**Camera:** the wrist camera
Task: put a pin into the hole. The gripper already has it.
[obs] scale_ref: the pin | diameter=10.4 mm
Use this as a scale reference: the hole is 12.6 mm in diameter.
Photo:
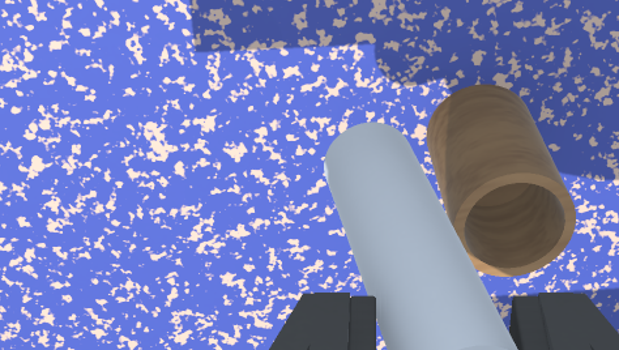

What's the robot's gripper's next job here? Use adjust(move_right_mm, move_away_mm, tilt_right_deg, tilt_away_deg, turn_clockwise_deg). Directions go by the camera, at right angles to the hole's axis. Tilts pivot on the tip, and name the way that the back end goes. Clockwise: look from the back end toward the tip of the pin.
adjust(14.6, 14.9, -7, -1, 0)

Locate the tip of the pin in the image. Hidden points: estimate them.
[368, 162]

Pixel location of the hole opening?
[514, 226]

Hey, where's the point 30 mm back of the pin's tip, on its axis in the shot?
[437, 320]

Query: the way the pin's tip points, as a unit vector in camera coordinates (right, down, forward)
[-0.21, -0.54, 0.81]

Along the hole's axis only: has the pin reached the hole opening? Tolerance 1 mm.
yes

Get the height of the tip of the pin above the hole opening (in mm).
0.8 mm

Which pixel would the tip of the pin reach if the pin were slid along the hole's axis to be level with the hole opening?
[367, 159]

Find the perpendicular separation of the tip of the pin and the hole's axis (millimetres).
20.9 mm
